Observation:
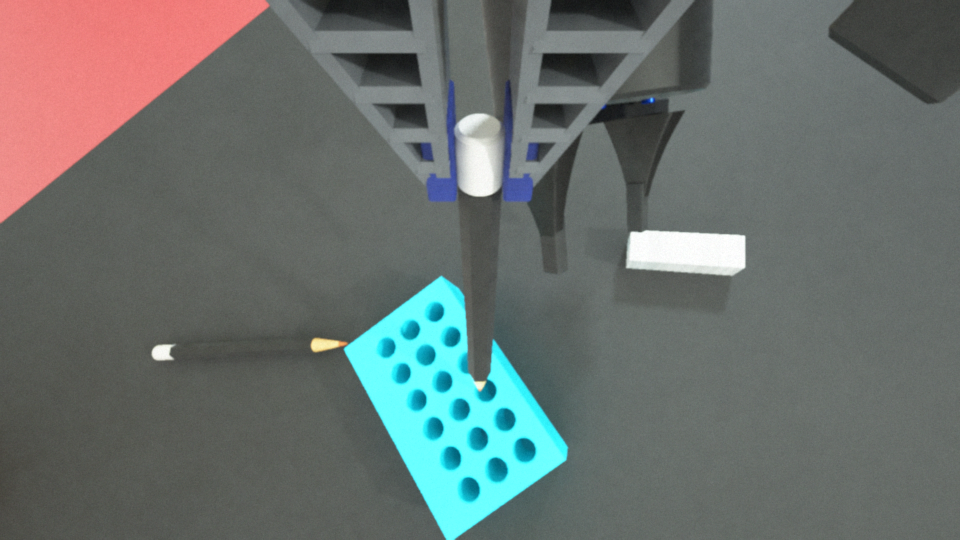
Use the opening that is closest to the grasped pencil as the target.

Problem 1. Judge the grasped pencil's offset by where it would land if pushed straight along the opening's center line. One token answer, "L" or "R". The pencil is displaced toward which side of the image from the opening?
L

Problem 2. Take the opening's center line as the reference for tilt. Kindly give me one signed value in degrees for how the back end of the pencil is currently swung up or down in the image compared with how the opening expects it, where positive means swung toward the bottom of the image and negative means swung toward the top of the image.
-22°

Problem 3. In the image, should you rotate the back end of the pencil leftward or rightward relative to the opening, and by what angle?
Leftward, 12°
